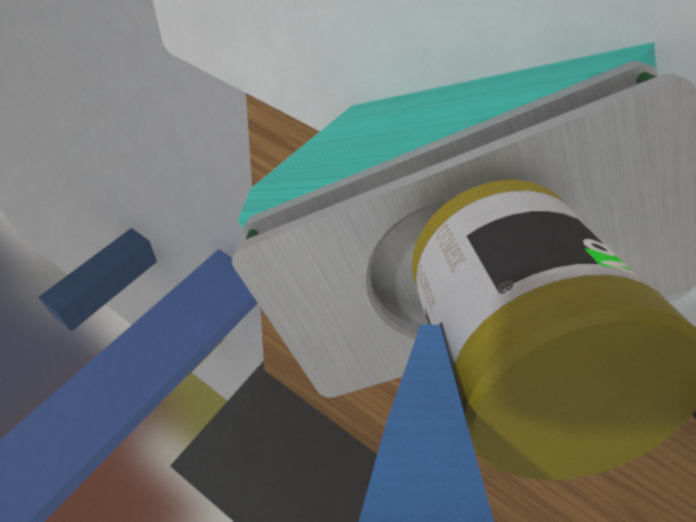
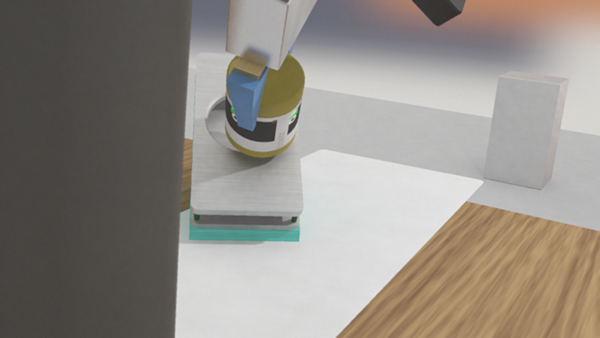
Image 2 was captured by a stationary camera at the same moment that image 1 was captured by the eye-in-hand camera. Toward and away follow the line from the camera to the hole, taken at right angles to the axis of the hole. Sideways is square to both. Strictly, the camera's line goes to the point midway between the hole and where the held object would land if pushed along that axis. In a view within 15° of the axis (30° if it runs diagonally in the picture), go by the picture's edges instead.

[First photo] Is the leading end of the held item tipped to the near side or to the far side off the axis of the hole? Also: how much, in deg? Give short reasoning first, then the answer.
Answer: Leading end at [492, 254]
50 mm back along its center line: [544, 339]
If it were straight, that would be at [532, 339]
The difference has a component of 3.9 px to the far side
At about 2.33 px/mm, that's 3.9 / 2.33 = 1.7 mm
Its tail end leans asin(1.7 / 50) = 2° that way, so its leading end points to the near side
Answer: Near side, 2 deg
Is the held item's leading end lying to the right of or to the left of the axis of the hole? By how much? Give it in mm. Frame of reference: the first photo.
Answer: Right, 18.4 mm
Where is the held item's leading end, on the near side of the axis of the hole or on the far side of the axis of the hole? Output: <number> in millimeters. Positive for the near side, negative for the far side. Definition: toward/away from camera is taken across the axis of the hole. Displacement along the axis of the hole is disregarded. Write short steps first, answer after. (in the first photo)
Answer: The first photo: leading end at [492, 254], hole at [452, 278]
The second photo: leading end at [260, 128], hole at [245, 119]
Let g be the gap along the axis, d the offset away from the first photo's camera, and s the offset to the right in the first photo
s ≈ 18.4 mm
In the first photo it looks -4.8 mm out along the axis: 0.6 g + 0.8 d - 0.06 s = -4.8
In the second photo it looks 14.5 mm across the axis (right is positive): -0.99 d + 0.12 s = 14.5
Solving: g = 10.4 mm, d = -12.4 mm
Answer: 12.4
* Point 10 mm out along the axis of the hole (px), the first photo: [457, 292]
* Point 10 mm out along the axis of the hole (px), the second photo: [246, 113]
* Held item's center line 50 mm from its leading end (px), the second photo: [264, 95]
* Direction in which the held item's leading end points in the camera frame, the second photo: [-0.11, 0.52, 0.85]
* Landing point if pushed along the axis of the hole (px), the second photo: [259, 135]
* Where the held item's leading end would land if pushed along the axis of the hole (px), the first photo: [485, 240]
